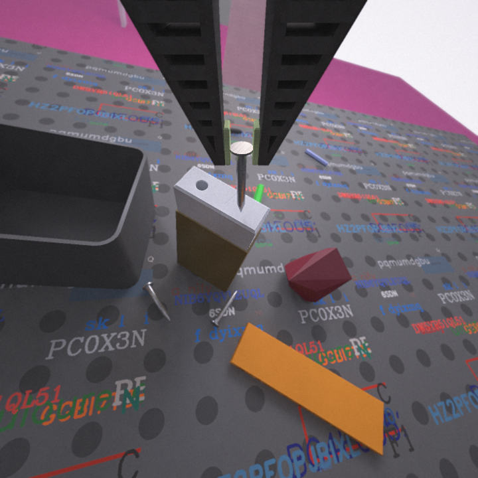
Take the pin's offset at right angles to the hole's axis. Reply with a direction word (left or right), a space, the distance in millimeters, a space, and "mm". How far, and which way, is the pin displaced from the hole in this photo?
right 24.1 mm
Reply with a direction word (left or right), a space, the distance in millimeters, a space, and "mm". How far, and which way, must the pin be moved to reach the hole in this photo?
left 24.1 mm
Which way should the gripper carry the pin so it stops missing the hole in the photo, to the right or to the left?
It should carry it to the left.
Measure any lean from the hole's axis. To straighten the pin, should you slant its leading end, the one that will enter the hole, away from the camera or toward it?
away
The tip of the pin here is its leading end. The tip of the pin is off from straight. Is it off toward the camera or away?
toward
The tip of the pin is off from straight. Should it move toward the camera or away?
away
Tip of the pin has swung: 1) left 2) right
2
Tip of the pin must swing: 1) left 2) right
1
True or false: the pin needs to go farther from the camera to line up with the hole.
True
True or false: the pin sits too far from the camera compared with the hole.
False
